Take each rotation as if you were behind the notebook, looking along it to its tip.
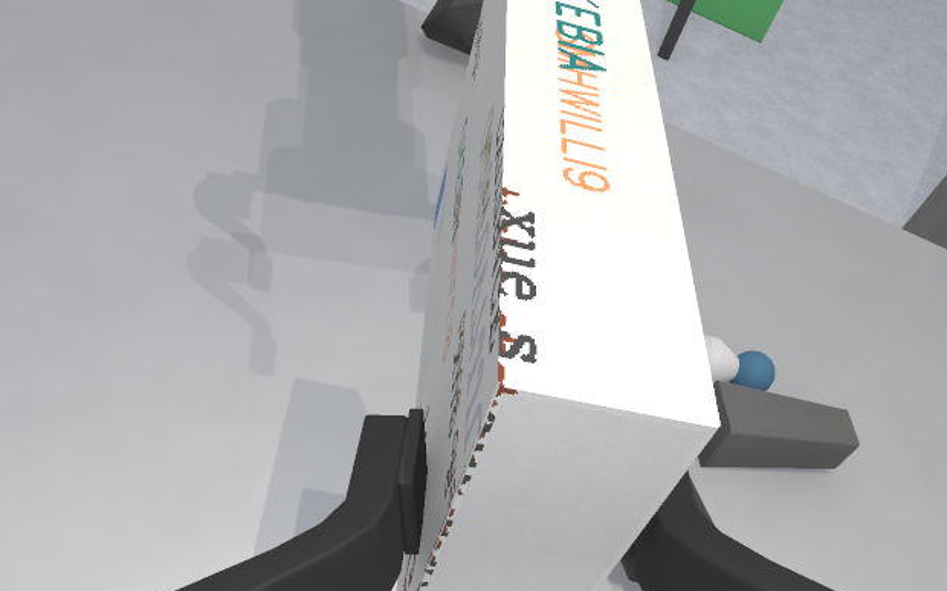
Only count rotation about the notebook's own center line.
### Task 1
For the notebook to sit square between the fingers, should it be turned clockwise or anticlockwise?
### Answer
anticlockwise
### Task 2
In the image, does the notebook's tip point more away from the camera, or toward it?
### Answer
away
